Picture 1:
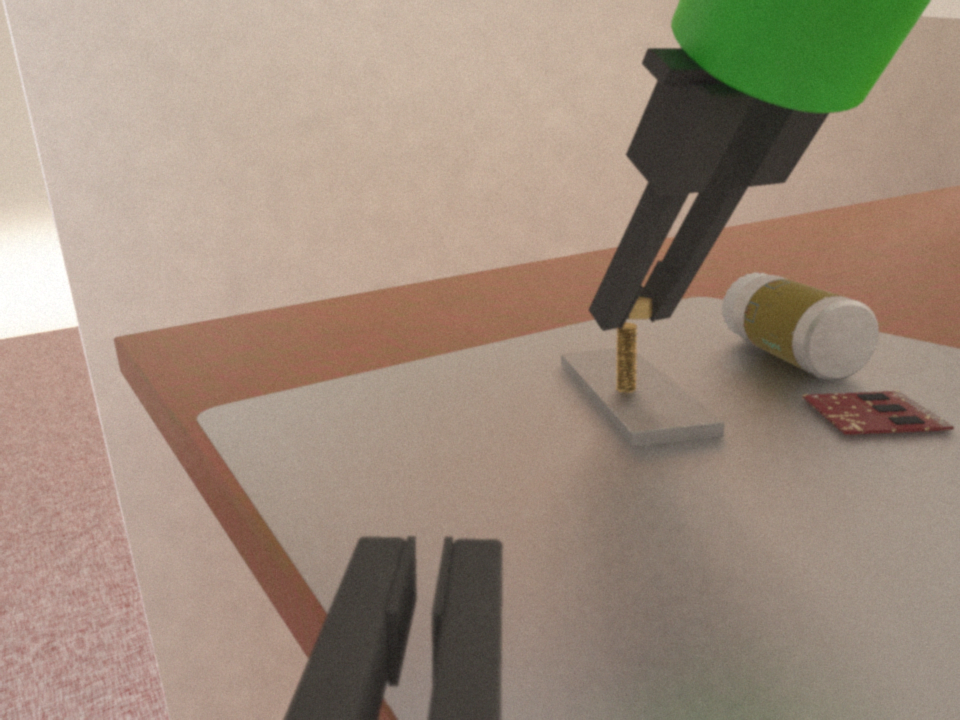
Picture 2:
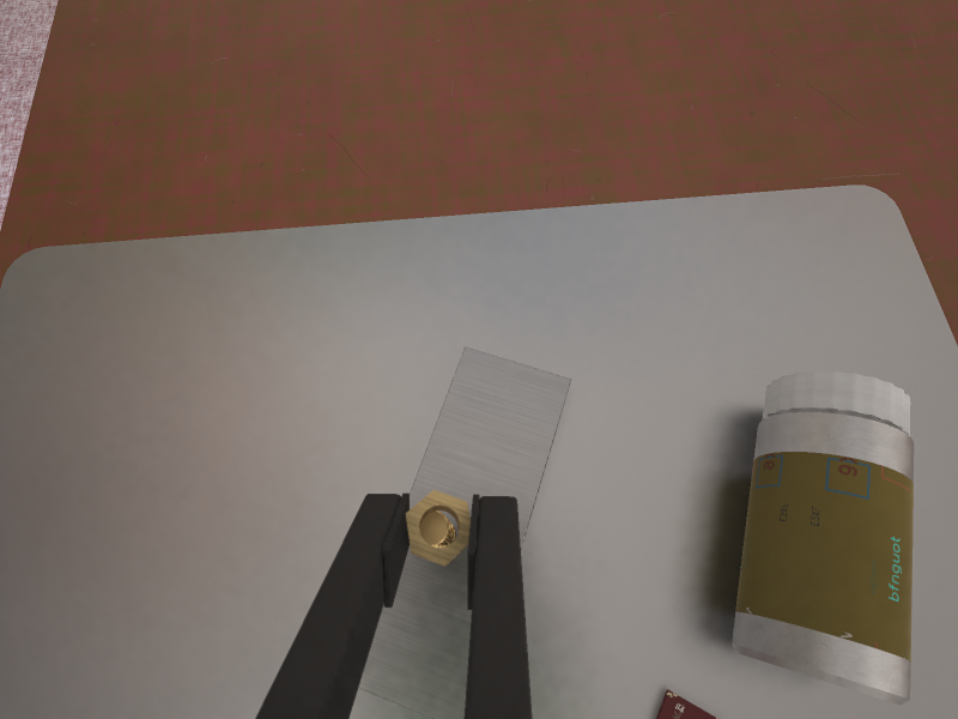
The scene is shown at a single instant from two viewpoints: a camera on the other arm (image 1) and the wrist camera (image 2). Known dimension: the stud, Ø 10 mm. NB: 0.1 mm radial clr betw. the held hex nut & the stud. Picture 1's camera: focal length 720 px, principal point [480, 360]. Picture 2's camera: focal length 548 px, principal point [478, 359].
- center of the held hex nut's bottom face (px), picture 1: [632, 316]
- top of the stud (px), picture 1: [626, 325]
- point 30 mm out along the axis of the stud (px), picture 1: [627, 262]
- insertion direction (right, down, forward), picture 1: [0.05, 0.95, 0.31]
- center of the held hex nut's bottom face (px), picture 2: [439, 530]
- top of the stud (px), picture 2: [431, 527]
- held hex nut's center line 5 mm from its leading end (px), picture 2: [439, 527]
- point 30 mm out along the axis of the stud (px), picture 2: [416, 516]
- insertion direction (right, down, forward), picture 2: [0.03, 0.36, 0.93]
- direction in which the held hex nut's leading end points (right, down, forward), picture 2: [-0.08, 0.41, 0.91]
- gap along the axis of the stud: 4 mm
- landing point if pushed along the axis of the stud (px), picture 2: [440, 531]
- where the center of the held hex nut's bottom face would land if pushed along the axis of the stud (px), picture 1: [632, 324]

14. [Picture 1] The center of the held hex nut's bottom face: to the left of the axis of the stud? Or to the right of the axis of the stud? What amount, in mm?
3 mm right

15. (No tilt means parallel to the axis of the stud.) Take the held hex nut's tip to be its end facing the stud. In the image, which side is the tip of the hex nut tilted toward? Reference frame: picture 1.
Left

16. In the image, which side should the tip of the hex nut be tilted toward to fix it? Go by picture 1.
Right

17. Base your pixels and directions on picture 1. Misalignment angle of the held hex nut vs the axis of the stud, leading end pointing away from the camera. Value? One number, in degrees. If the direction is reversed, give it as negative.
-6

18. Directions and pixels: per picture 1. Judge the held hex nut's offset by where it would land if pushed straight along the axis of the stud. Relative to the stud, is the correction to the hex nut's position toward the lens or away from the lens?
Toward the lens
